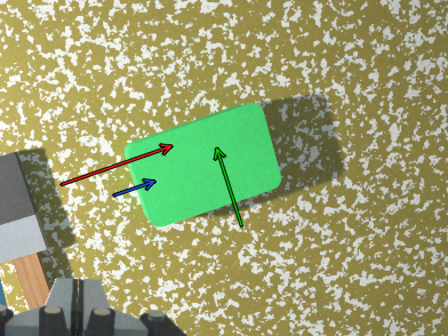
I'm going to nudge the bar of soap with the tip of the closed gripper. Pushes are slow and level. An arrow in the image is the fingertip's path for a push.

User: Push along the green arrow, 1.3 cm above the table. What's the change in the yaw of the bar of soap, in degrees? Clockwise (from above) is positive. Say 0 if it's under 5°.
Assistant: -29
